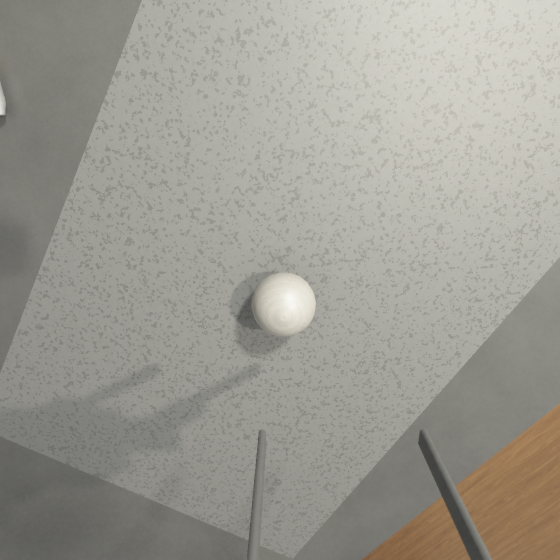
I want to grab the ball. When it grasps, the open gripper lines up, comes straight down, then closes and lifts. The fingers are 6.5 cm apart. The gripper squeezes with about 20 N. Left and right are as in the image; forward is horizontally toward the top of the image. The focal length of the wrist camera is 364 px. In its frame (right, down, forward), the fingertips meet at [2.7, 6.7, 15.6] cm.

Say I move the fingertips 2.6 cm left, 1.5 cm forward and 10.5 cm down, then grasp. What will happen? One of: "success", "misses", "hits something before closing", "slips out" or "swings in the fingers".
success
